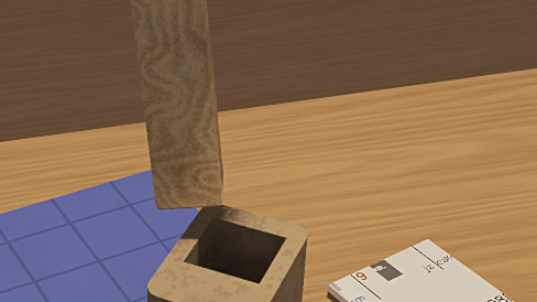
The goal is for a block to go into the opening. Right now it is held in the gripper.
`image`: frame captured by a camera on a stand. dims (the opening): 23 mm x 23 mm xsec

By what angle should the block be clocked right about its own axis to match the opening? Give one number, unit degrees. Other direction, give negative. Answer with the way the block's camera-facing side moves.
-20.7

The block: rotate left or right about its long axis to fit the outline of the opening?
left

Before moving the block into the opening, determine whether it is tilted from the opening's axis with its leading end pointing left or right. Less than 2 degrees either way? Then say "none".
right

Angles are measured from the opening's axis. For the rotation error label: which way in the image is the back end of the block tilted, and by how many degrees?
Left, 7.0°

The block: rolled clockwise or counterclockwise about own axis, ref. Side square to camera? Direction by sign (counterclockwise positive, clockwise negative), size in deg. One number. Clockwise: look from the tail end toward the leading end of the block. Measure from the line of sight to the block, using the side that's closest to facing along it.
-5.5

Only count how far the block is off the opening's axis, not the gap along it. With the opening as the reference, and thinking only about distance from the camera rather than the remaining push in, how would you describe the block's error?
Further from the camera than the target

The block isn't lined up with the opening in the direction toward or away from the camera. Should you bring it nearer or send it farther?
Nearer

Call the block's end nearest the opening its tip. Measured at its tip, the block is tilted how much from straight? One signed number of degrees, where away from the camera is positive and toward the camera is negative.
-8.2°

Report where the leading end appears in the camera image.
(190, 194)

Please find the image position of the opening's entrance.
(235, 249)

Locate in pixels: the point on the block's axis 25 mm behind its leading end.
(182, 116)

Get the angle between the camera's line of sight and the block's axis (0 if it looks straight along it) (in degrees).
62.8

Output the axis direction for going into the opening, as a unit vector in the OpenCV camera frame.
[0.02, 0.85, 0.52]

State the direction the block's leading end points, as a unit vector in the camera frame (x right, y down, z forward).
[0.12, 0.92, 0.38]

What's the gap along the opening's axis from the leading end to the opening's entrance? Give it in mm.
9 mm

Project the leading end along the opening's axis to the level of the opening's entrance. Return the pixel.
(190, 219)
